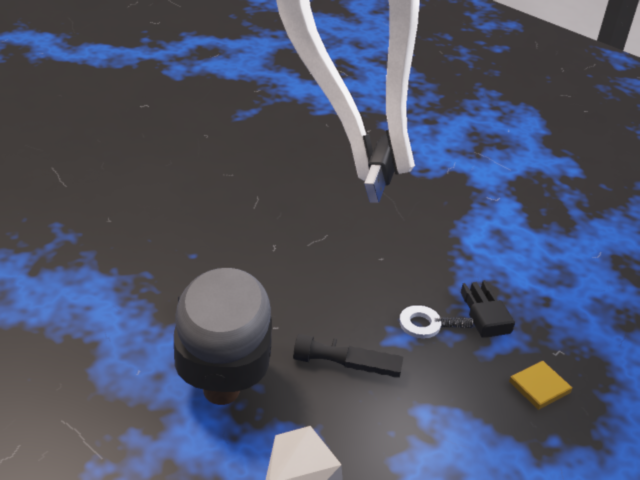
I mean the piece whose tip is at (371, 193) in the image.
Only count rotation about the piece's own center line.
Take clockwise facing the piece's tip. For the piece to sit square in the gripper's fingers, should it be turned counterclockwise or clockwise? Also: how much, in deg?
counterclockwise, 13°
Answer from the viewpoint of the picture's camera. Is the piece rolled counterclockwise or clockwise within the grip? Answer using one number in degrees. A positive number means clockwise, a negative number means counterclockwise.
13
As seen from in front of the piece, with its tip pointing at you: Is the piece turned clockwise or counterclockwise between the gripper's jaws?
clockwise
